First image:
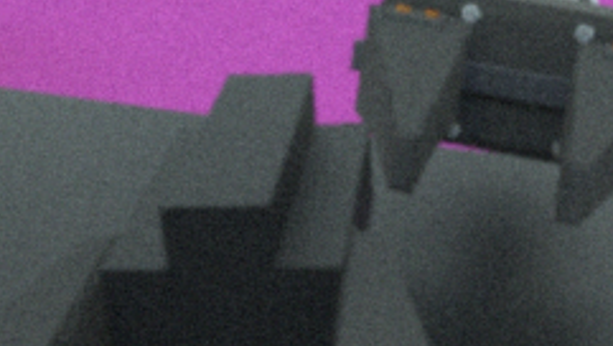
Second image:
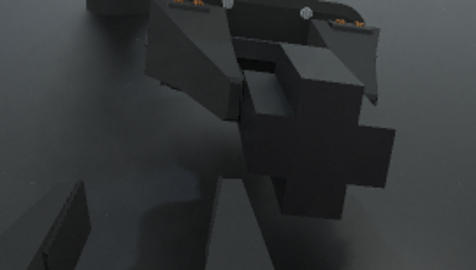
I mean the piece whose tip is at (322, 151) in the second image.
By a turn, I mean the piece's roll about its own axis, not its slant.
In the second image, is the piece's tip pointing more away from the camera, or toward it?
Toward
